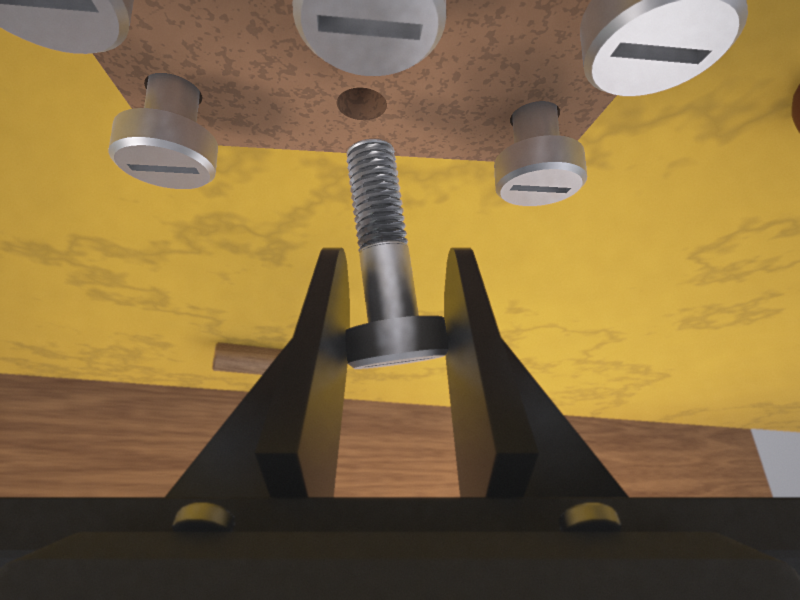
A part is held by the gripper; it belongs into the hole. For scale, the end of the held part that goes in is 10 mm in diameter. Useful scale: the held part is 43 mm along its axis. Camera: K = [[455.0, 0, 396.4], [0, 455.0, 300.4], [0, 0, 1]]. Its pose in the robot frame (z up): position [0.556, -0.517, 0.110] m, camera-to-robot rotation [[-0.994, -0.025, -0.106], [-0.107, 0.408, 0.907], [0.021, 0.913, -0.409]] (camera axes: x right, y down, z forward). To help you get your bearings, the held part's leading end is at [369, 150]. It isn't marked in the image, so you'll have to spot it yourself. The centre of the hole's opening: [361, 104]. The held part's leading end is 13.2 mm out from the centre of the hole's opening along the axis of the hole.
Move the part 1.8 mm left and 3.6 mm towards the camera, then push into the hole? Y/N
No. That move goes the wrong way. Swing the part's tail end 8 degrees left, pivoting on its tip. Move the part 1.8 mm left and 3.6 mm away from the camera. Then push it straight in.
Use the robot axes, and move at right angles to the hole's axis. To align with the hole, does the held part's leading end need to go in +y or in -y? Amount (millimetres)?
3.6 mm +y
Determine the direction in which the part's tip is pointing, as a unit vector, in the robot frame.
[0.14, -0.22, -0.97]
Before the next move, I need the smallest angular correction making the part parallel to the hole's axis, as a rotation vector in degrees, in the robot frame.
[2, 8, -2]
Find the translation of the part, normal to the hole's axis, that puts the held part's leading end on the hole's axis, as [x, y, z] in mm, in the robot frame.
[1.7, 3.6, -0.7]
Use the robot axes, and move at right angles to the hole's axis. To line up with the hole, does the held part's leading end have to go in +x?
yes
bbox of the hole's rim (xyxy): [336, 87, 386, 120]
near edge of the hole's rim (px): [361, 87]
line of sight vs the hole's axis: 53 degrees
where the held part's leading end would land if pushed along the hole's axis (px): [370, 94]
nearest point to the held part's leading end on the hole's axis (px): [360, 159]
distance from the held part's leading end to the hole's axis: 4.1 mm
